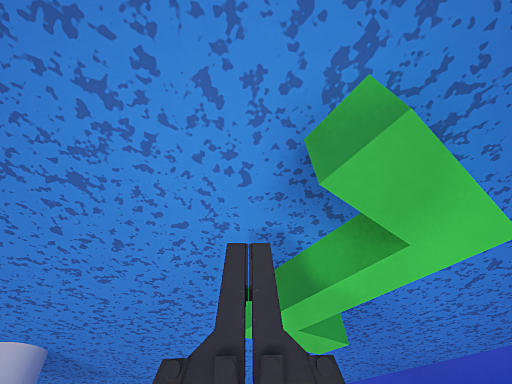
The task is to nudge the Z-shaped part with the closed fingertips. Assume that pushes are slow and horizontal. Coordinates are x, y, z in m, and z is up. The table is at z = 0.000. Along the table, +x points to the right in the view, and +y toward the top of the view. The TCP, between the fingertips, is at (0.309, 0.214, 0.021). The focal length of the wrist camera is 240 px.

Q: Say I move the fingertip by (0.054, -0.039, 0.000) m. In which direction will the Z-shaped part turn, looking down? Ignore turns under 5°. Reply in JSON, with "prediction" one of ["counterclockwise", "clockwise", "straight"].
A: {"prediction": "straight"}

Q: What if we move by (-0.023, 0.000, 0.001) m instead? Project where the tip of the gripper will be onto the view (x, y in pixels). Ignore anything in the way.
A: (196, 256)

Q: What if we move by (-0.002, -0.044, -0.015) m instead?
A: (246, 273)

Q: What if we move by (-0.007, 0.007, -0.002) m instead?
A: (232, 240)
